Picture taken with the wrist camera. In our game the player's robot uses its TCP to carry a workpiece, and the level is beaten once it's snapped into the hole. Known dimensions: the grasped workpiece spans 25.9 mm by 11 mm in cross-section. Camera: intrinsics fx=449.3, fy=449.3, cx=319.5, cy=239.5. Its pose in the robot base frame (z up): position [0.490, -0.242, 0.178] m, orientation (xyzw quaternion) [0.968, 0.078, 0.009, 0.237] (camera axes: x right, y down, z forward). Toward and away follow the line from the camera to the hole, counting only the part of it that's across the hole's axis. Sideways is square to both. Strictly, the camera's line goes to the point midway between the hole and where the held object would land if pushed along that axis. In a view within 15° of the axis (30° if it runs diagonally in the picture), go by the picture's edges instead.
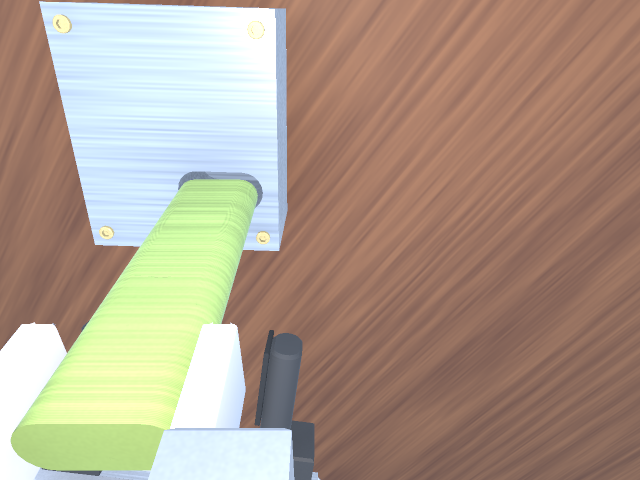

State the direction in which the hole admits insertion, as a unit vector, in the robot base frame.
[0.00, 0.00, -1.00]
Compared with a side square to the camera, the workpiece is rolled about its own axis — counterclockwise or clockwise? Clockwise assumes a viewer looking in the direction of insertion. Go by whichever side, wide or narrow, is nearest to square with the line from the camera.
Counterclockwise
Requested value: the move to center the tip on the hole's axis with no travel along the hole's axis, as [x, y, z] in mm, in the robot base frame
[0.0, 0.3, 0.0]
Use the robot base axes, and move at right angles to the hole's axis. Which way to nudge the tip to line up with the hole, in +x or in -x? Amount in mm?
0.0 mm
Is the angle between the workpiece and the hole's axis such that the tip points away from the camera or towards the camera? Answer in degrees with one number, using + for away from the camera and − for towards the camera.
-1
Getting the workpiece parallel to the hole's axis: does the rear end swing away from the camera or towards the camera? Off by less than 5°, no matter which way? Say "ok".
ok
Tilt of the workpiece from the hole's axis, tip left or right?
Left
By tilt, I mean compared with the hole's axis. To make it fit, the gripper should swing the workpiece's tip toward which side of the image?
Right
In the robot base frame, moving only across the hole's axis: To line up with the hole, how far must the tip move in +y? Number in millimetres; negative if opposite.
0.3
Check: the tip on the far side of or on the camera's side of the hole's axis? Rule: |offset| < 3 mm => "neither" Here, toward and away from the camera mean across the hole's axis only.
neither
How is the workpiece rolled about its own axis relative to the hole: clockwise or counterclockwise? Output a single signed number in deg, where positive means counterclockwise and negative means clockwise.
2
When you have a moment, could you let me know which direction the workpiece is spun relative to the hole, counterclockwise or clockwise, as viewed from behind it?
Counterclockwise
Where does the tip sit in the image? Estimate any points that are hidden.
(218, 195)
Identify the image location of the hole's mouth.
(220, 191)
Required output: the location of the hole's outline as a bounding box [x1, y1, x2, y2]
[178, 171, 262, 210]
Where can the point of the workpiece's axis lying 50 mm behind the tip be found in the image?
(177, 281)
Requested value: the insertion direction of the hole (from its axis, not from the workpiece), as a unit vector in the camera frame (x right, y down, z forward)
[0.02, -0.46, 0.89]
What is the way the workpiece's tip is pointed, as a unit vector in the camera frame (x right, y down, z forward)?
[0.00, -0.50, 0.87]
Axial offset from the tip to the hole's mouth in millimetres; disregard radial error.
2.6 mm
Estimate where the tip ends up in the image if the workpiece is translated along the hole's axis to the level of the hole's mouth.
(220, 192)
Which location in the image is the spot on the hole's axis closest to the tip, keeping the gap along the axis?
(218, 194)
